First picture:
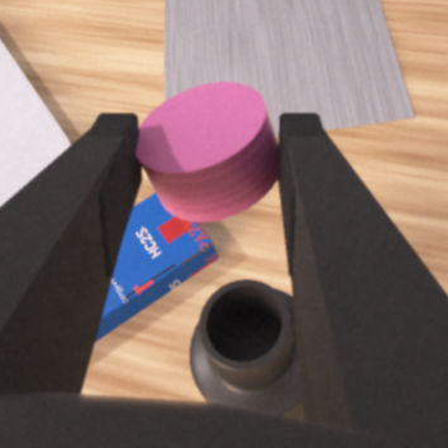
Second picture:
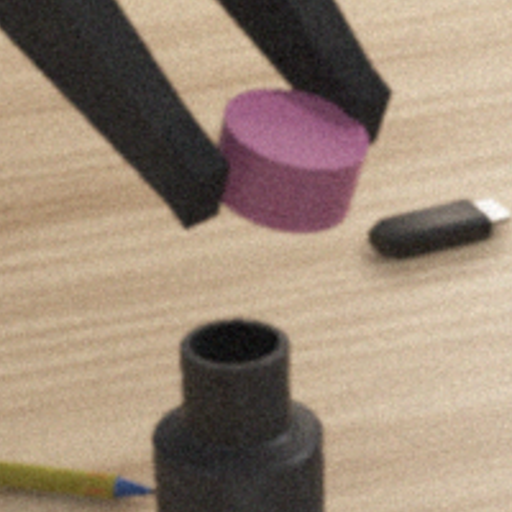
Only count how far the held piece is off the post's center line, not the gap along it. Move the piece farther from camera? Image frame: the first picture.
No

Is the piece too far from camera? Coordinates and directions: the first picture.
Yes

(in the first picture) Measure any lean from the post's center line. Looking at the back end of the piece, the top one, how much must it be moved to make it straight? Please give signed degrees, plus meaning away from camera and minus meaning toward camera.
-16°

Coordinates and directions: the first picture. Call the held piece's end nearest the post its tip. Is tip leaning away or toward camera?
toward

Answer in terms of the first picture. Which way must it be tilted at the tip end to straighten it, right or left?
left

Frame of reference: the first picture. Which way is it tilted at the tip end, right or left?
right

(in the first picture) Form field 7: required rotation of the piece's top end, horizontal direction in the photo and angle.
Right, 3°

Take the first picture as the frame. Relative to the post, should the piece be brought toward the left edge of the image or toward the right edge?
It should be brought toward the left edge.
